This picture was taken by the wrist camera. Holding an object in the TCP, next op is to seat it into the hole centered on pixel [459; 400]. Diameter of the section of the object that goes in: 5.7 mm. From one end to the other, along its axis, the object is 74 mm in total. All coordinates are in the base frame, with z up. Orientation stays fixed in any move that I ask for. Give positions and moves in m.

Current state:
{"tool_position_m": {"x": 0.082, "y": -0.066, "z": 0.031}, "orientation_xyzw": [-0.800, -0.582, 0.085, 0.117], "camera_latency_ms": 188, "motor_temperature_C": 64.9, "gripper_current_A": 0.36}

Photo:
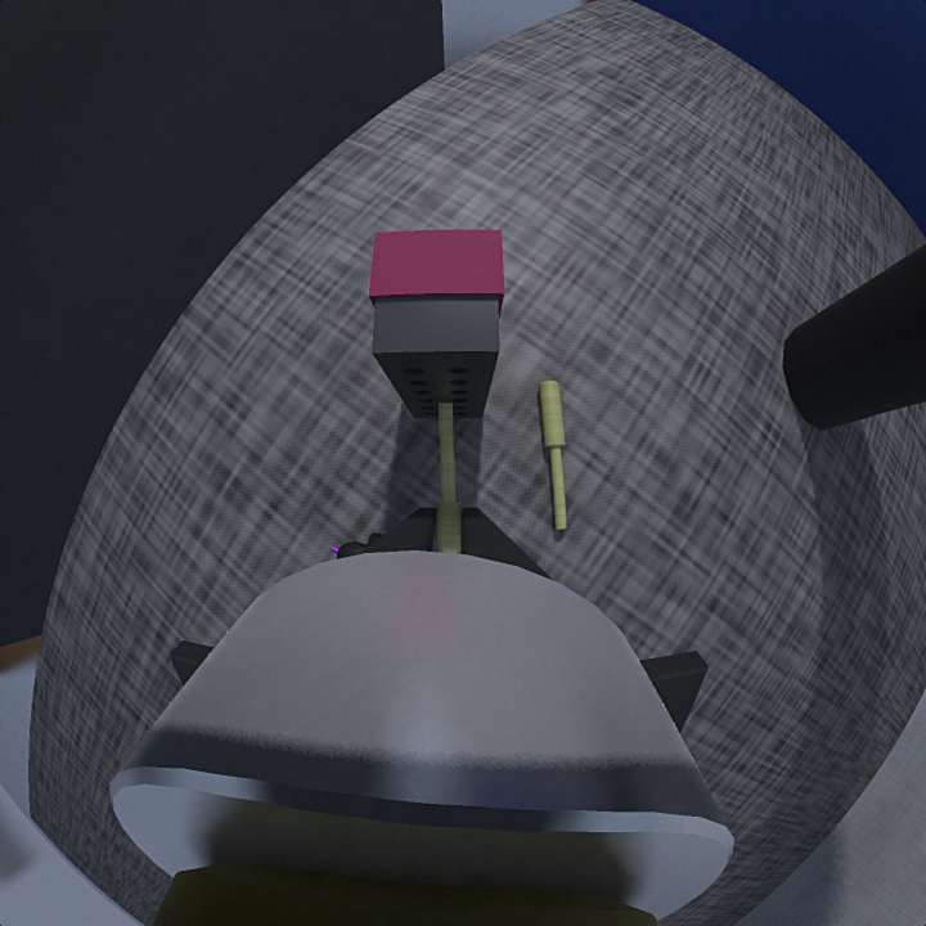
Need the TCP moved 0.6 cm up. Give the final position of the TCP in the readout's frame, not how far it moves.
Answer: {"x": 0.082, "y": -0.066, "z": 0.037}
